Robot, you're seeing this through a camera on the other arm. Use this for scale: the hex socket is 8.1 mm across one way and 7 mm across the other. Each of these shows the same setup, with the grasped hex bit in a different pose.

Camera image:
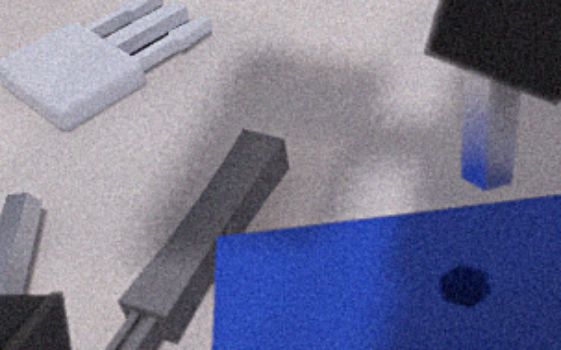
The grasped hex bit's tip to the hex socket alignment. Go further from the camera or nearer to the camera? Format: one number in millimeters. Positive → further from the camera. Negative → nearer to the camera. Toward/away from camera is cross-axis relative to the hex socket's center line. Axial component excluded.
-0.6
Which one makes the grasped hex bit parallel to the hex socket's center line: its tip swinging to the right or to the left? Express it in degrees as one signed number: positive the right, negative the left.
0
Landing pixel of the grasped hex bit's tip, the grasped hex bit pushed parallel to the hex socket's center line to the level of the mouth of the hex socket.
(480, 282)

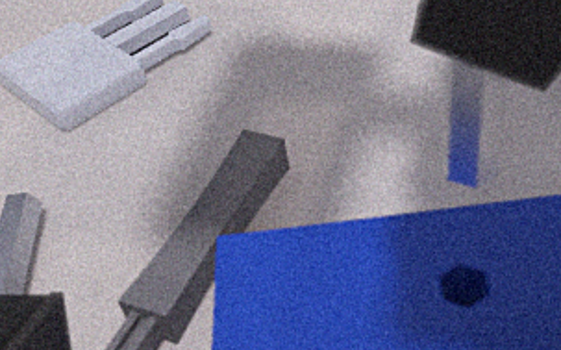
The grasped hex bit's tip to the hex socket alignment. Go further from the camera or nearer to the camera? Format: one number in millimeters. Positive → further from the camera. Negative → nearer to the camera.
0.0
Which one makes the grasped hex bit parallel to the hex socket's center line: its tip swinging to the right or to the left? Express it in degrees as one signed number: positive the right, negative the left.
+1
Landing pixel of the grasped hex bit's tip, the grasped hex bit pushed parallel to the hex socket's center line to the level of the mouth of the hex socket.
(464, 284)

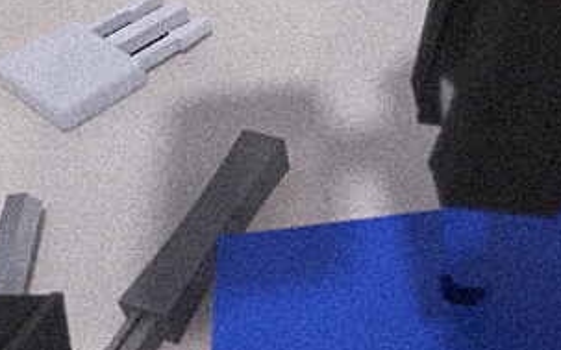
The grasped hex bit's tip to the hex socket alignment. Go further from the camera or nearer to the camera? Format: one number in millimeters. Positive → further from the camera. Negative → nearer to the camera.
+1.5
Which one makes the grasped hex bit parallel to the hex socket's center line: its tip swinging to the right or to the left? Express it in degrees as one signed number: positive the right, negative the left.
-1
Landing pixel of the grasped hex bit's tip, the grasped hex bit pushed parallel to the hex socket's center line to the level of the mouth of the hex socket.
(470, 292)

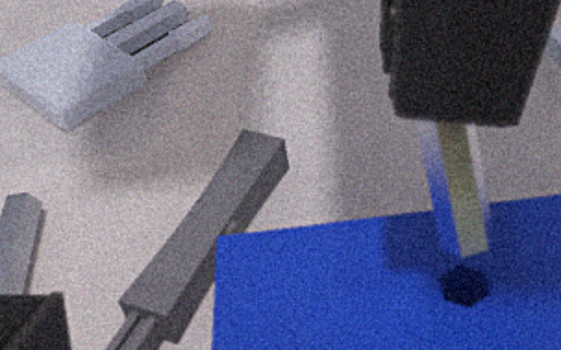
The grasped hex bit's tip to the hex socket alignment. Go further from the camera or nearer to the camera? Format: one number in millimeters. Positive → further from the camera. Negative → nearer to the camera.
+1.4
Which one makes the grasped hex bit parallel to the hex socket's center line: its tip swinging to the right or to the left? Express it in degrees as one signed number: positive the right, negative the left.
-11
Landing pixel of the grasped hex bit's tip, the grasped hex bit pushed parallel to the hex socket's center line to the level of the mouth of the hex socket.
(465, 292)

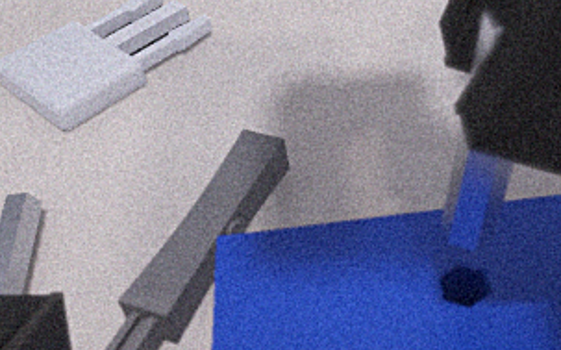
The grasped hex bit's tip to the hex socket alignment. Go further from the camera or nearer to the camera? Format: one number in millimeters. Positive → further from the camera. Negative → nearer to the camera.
0.0
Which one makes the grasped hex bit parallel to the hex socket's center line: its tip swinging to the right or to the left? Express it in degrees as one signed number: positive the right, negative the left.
+7
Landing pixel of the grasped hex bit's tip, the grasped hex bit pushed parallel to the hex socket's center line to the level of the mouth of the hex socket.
(464, 284)

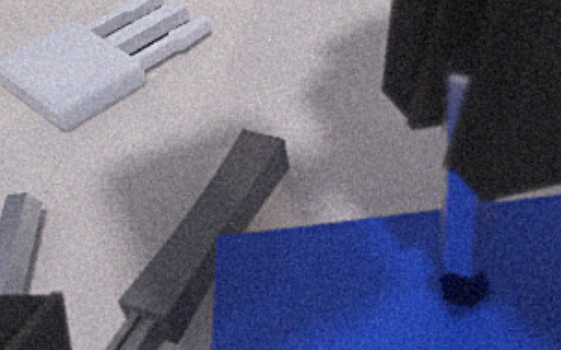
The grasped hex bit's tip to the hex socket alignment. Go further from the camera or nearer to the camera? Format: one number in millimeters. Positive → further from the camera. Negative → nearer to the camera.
0.0
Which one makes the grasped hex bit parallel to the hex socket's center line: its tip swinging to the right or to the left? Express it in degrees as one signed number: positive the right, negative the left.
0
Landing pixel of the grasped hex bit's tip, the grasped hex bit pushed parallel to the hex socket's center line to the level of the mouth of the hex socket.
(464, 284)
